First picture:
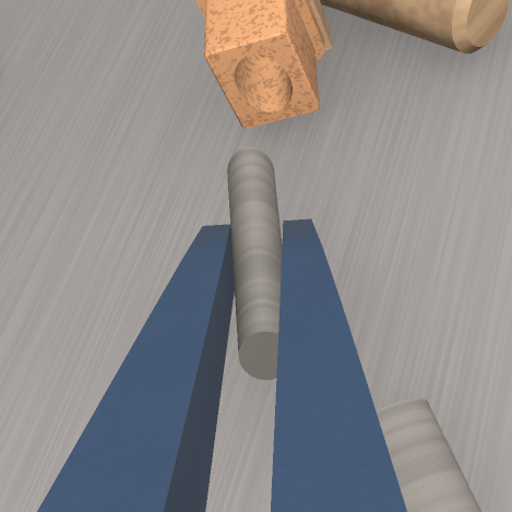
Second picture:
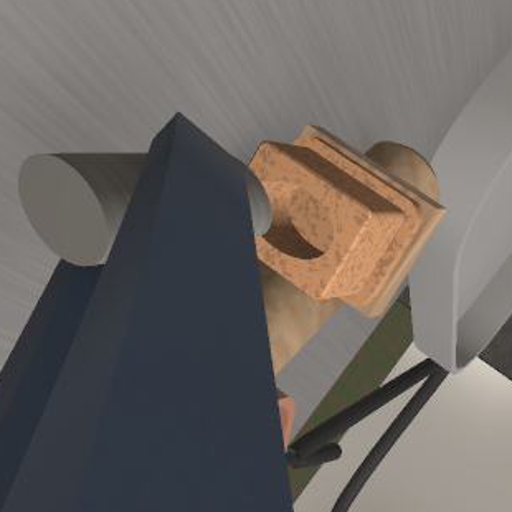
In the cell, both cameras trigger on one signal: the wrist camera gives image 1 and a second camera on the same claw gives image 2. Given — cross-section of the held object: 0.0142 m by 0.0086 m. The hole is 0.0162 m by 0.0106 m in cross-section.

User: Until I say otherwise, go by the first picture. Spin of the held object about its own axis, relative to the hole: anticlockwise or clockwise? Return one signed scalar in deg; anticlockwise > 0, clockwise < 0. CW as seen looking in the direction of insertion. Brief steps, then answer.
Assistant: Across its tip, its midline runs from [227, 176] to [274, 171]
Matched to the hole, that would run from [229, 180] to [272, 167]
So it's rolled about 15° clockwise
=> -15
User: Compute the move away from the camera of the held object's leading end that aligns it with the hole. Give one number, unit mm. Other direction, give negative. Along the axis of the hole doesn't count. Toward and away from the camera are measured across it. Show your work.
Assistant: The first picture: tip at [250, 173], hole at [263, 83]
The second picture: tip at [234, 194], hole at [290, 219]
Let g be the gap along the axis, d the offset away from the first picture's camera, and s the offset to the right in the first picture
s ≈ -2.8 mm
In the first picture it looks 16.3 mm out along the axis: 0.7 g + 0.72 d + 0.01 s = 16.3
In the second picture it looks -3.4 mm across the axis (down is positive): -0.78 d + 0.63 s = -3.4
Solving: g = 21.2 mm, d = 2.1 mm
=> -2.1
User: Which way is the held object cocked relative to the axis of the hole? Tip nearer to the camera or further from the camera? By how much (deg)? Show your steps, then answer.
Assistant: Tip at [250, 173]
30 mm back along its center line: [262, 308]
If it were straight, that would be at [253, 313]
The difference has a component of 4.3 px nearer to the camera
At about 3.31 px/mm, that's 4.3 / 3.31 = 1.3 mm
Its tail end leans asin(1.3 / 30) = 2° that way, so its tip points further from the camera
=> further, 2 degrees
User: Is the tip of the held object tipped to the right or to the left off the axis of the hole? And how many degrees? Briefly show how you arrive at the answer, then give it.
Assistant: Tip at [250, 173]
30 mm back along its center line: [262, 308]
If it were straight, that would be at [253, 313]
The difference has a component of 9.2 px to the right
At about 6.13 px/mm, that's 9.2 / 6.13 = 1.5 mm
Its tail end leans asin(1.5 / 30) = 3° that way, so its tip points to the left
=> left, 3 degrees
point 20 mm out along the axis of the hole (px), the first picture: [265, 161]
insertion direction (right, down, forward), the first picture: [-0.03, -0.78, 0.63]
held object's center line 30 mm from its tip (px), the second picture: [111, 205]
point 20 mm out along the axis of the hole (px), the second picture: [232, 218]
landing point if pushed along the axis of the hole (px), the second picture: [295, 197]
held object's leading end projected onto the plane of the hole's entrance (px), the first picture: [249, 92]
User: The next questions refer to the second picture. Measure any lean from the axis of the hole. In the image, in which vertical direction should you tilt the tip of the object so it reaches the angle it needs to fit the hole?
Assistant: Down
